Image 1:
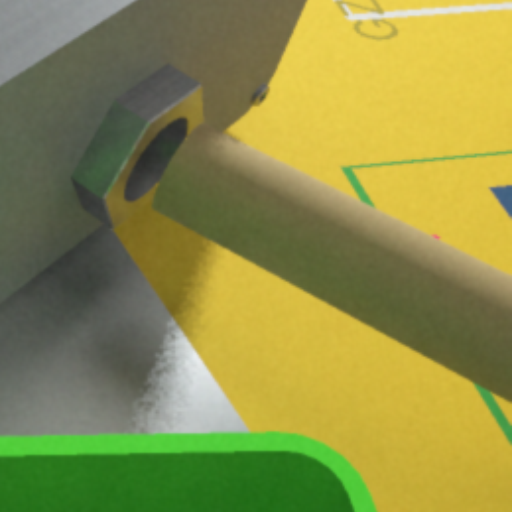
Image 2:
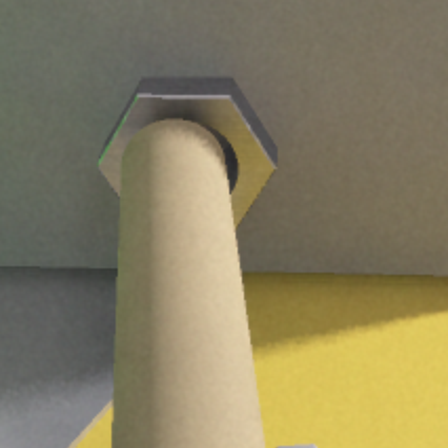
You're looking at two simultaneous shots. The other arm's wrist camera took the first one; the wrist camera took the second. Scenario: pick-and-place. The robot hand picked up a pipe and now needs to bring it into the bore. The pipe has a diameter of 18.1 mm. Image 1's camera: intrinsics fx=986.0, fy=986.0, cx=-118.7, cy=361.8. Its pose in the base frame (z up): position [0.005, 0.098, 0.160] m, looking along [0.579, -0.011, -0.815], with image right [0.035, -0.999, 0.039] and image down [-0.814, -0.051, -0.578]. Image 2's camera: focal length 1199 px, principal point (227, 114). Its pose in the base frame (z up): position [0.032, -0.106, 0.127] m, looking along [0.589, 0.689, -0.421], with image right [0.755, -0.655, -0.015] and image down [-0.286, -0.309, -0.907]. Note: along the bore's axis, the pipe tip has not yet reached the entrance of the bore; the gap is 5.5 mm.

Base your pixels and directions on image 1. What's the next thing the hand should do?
Tilt the pipe's rear end 5.5° toward the bottom of the picture and 4.9° toward the viewer, pivoting on its leading end. Shift the pipe 1.2 mm toward the bottom of the picture and 3.2 mm away from the viewer. Then push it straight in.
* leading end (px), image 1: (178, 167)
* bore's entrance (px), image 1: (156, 160)
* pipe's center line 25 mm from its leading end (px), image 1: (300, 230)
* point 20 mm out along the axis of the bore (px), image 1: (241, 216)
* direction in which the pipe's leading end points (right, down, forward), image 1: [-0.77, -0.53, 0.35]
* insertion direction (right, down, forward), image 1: [-0.69, -0.61, 0.40]
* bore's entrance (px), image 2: (185, 168)
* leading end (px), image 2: (173, 166)
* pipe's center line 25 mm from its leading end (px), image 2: (177, 239)
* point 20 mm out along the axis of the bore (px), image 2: (174, 224)
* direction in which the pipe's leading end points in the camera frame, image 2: [-0.06, -0.41, 0.91]
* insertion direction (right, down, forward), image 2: [0.06, -0.42, 0.90]
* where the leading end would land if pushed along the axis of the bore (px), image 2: (176, 152)
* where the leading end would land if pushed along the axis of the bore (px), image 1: (155, 152)

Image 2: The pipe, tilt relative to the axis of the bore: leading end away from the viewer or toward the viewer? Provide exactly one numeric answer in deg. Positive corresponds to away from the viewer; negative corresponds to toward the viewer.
2.3

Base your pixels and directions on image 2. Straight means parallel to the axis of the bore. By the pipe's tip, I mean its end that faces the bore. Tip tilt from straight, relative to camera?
2.3° away from the camera.
